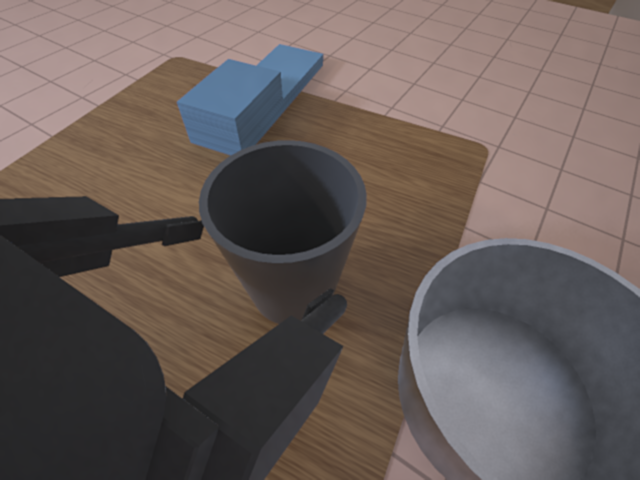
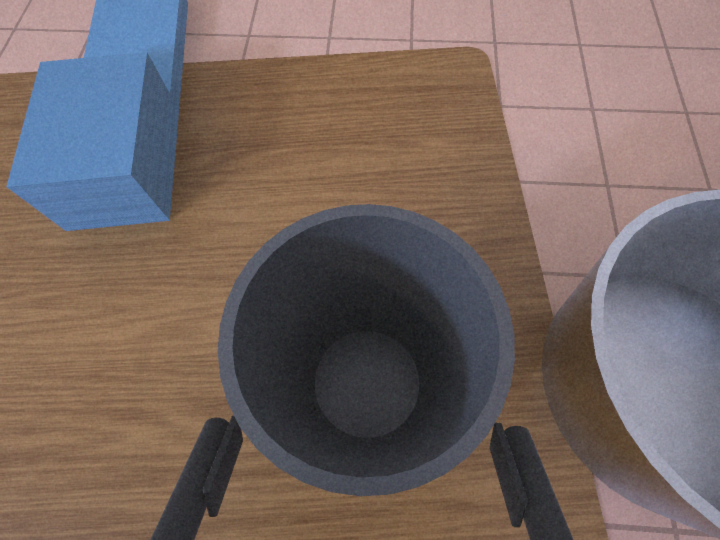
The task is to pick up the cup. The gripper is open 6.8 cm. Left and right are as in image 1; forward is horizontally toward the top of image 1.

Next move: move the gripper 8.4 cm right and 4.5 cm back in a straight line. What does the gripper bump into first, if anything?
The cup
